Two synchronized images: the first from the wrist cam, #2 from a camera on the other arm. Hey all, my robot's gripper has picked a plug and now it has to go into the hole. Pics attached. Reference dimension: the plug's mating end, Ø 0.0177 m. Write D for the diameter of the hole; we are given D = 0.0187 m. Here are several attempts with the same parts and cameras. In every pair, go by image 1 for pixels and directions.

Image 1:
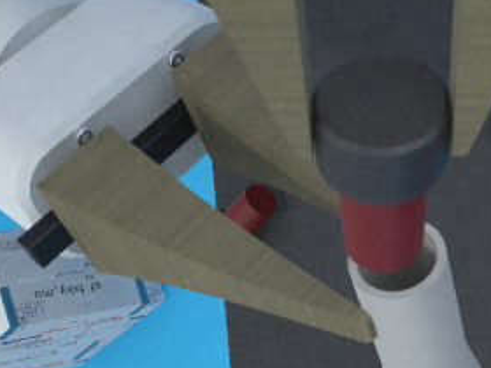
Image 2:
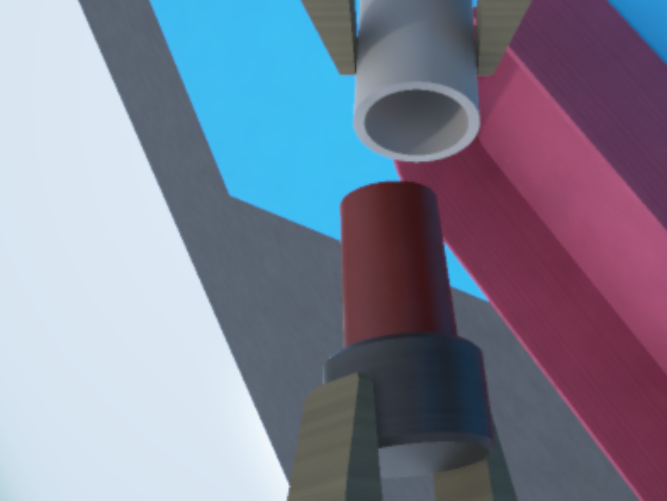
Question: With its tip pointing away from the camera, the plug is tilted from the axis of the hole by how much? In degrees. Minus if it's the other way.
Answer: 3
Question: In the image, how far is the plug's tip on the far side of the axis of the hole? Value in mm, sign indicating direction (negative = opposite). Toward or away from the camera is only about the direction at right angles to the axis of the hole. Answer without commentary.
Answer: -5.7
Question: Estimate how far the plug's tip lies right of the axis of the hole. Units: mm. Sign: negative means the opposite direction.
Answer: -1.6
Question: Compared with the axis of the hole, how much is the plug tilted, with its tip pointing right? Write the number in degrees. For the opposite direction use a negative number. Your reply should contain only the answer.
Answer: -9
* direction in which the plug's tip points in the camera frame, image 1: [0.01, 0.63, 0.77]

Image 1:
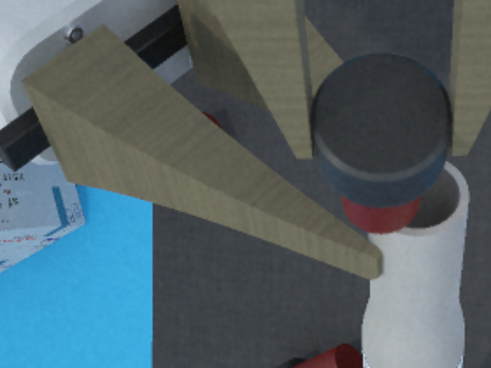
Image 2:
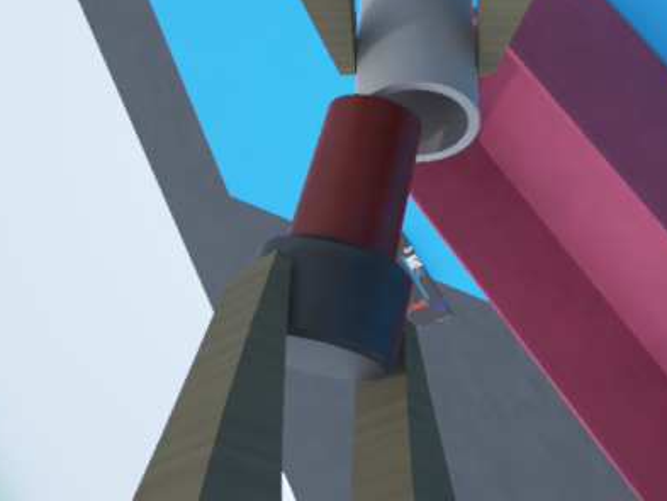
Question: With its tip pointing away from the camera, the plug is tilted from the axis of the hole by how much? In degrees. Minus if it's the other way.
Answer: 16
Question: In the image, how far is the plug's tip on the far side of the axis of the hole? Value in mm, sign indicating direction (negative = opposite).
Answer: -2.9
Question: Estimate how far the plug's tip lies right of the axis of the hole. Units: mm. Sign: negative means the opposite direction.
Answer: -7.9
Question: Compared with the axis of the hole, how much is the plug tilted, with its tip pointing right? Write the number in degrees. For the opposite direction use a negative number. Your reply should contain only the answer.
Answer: -1
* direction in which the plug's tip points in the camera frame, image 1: [-0.01, 0.36, 0.93]

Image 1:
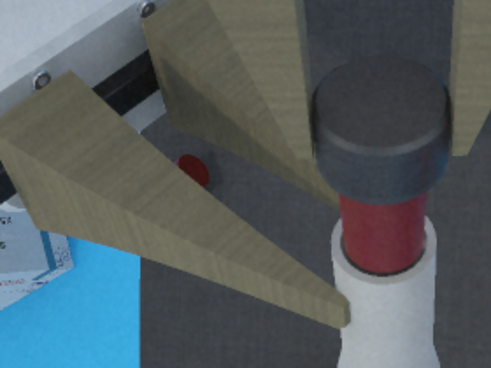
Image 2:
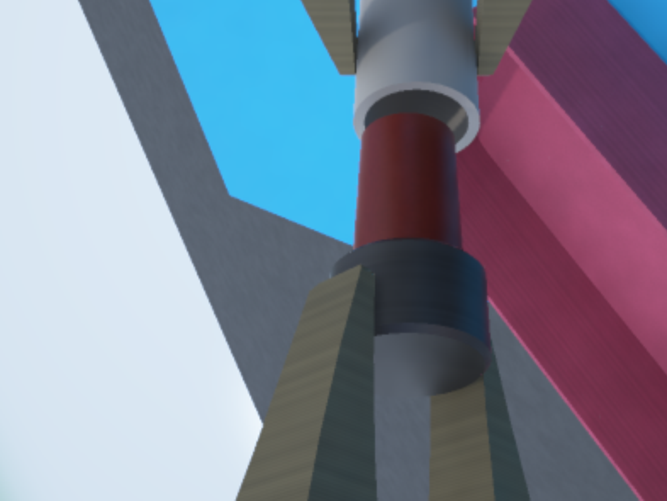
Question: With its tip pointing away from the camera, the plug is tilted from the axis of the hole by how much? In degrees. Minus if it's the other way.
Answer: 0
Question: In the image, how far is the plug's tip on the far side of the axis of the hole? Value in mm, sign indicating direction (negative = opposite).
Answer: -2.1
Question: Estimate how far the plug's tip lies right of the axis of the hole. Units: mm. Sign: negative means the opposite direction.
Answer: 0.0
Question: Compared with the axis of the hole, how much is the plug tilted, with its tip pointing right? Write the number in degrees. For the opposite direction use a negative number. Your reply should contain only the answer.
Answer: -1
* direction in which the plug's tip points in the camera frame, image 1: [0.01, 0.63, 0.77]
